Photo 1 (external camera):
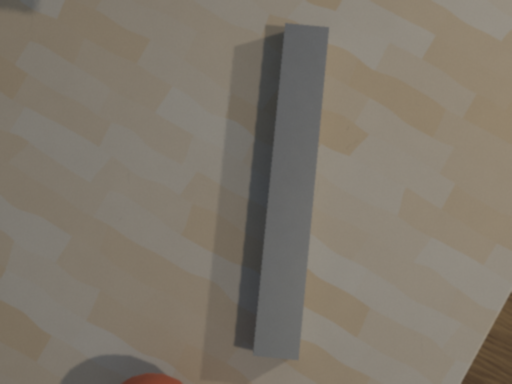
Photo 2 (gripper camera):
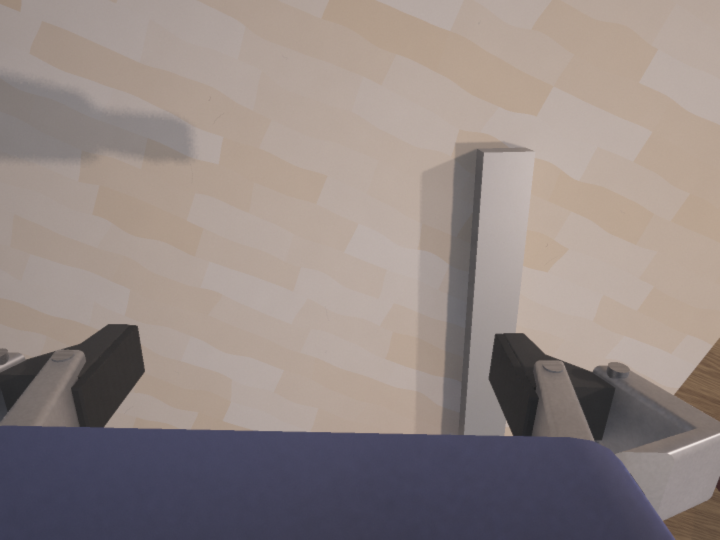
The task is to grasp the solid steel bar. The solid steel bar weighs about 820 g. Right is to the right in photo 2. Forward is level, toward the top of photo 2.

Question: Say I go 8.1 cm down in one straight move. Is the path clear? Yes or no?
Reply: Yes
